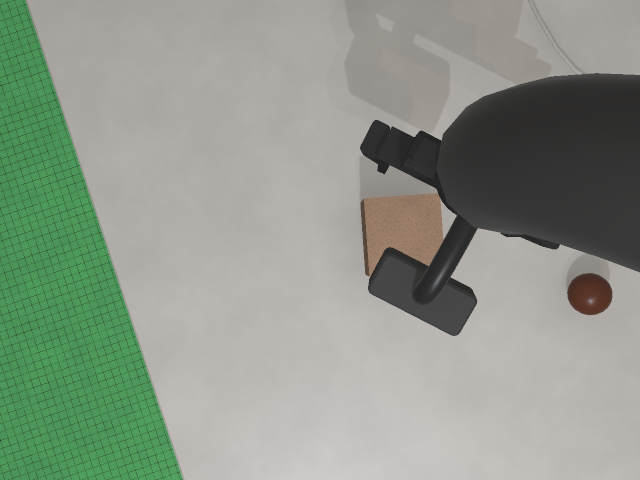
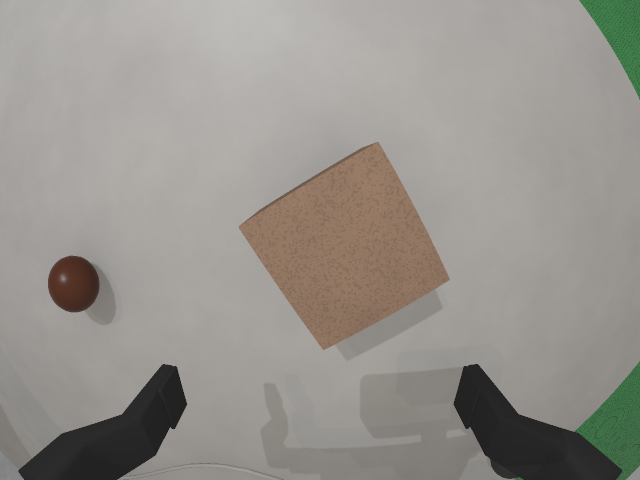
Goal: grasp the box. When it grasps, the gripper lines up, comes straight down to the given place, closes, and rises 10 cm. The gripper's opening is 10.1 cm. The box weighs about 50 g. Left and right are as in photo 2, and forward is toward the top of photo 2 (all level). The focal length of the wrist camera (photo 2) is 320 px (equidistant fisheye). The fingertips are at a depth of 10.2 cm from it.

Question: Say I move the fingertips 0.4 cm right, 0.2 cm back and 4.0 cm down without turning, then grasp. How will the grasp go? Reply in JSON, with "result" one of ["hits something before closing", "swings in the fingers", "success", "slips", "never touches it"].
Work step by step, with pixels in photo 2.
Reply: Open fingertips: (220, 337) and (433, 336)
Their height above the table: 4.3 cm
Way in: clear.
The fingers overlap it by 0.6 cm from their tips.
They meet a corner or a slope.
That's too steep for friction to hold.
Answer: {"result": "slips"}

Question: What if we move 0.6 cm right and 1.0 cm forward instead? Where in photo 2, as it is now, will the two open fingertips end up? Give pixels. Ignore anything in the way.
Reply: (193, 365) and (479, 361)

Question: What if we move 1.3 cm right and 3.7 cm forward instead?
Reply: (197, 295) and (510, 291)
